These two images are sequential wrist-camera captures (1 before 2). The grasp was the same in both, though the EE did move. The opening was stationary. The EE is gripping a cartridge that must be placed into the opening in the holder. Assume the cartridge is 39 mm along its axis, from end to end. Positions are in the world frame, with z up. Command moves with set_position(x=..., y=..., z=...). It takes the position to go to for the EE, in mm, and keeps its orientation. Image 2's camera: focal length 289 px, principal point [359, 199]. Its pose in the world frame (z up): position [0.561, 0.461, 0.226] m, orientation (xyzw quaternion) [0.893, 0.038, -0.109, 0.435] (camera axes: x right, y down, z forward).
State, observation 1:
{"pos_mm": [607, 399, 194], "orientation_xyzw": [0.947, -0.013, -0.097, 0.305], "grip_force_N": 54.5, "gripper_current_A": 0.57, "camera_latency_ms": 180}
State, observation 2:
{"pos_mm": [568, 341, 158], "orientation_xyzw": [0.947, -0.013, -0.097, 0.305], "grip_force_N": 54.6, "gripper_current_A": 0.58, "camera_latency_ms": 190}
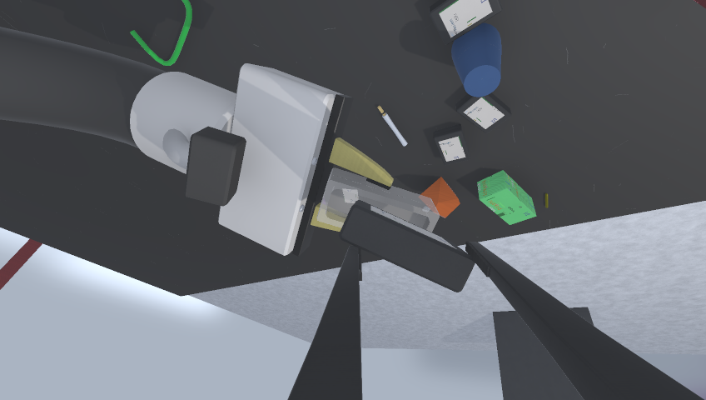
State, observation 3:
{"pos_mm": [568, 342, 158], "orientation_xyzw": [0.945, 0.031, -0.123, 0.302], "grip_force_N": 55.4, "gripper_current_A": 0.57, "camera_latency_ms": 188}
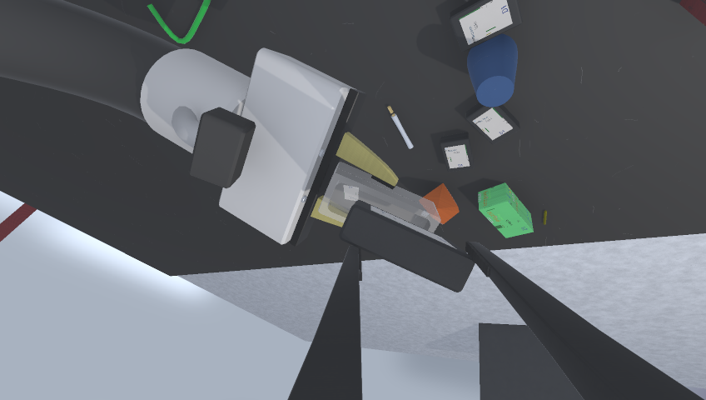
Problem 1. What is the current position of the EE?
[568, 342, 158]

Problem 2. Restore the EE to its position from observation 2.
set_position(x=568, y=341, z=158)
